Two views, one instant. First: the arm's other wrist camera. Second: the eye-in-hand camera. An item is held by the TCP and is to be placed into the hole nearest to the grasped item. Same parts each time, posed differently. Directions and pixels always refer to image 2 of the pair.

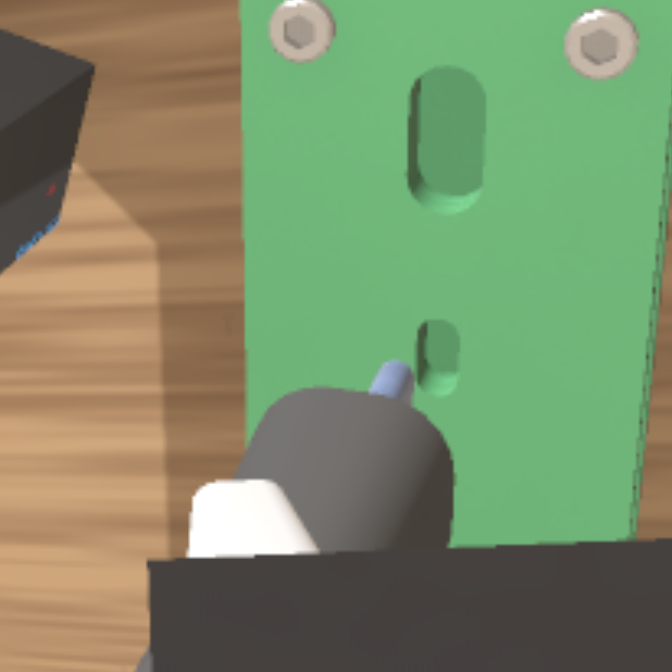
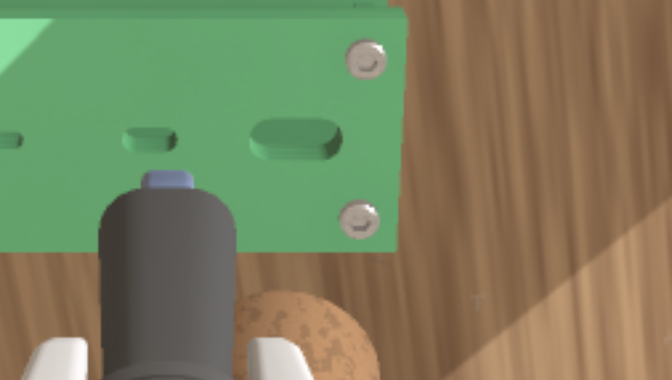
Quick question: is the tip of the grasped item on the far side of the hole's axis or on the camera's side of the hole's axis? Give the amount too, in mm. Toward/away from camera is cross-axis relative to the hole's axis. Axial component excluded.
Camera's side, 1 mm
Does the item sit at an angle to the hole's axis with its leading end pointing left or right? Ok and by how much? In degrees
0.0°
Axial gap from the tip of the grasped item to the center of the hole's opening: 13 mm

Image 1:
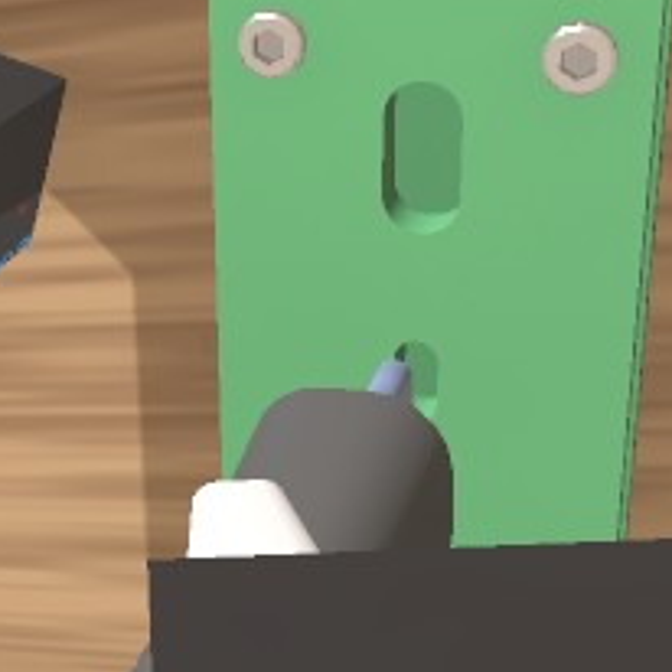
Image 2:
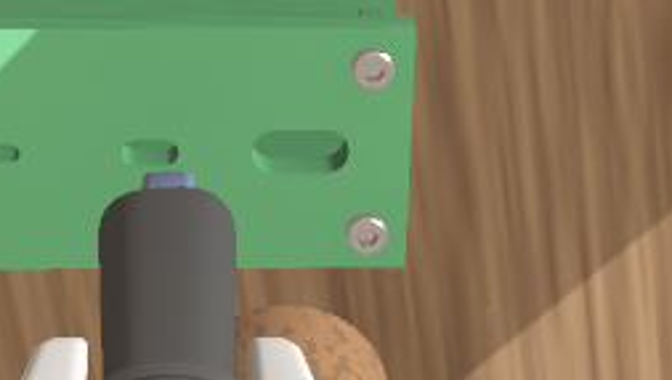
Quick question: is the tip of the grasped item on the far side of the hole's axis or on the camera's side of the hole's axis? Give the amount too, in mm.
0 mm
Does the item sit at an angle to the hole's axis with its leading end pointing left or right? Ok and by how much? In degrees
0.0°
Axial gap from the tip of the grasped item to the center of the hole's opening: 7 mm

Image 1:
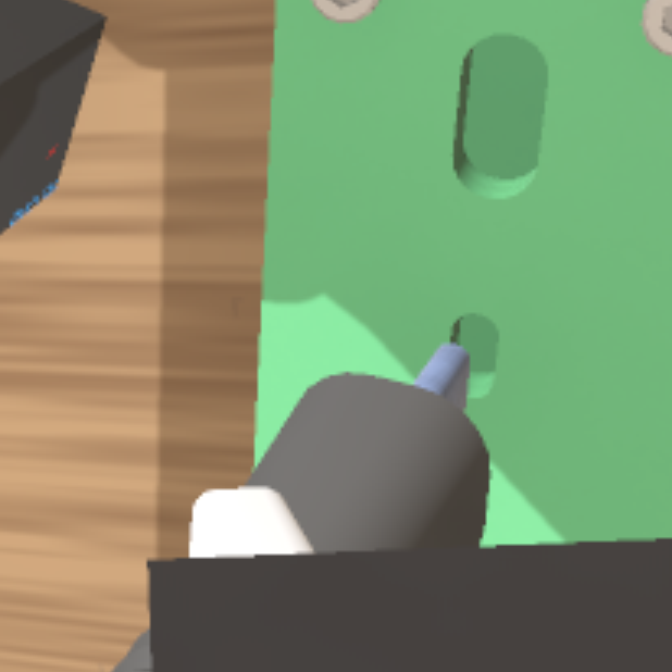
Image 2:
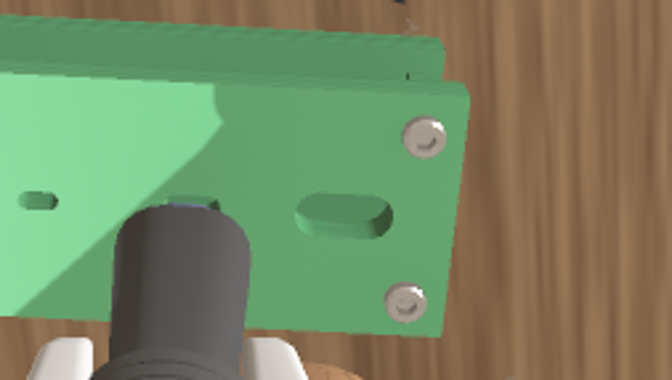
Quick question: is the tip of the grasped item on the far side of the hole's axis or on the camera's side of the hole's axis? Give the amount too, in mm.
Camera's side, 1 mm
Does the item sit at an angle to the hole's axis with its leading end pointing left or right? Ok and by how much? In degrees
Right, 2.7°
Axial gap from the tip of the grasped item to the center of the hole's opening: 3 mm

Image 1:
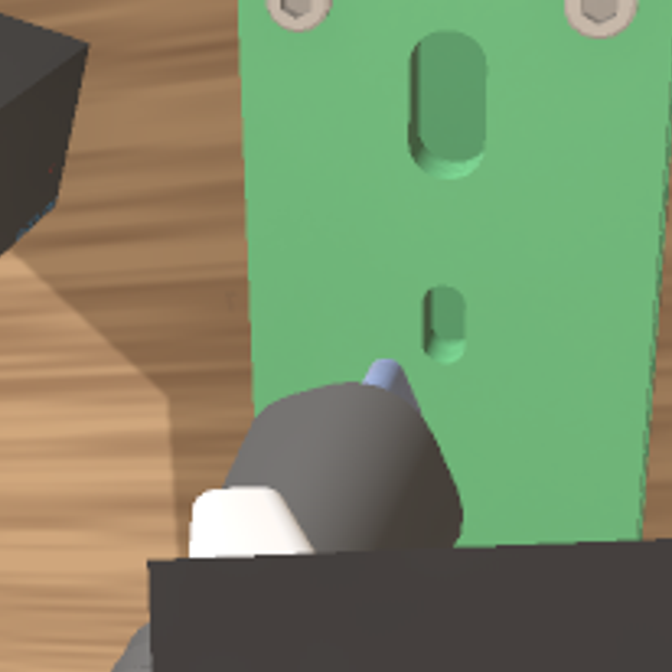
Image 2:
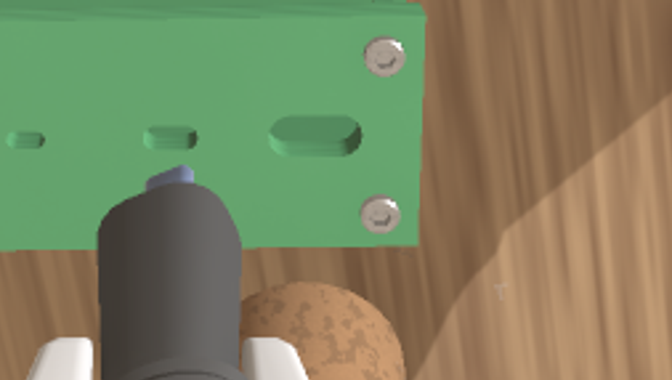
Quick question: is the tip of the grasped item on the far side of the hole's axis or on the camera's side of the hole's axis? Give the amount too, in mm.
Camera's side, 1 mm
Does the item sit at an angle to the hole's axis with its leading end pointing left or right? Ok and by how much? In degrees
Left, 0.7°
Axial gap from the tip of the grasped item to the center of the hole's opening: 14 mm
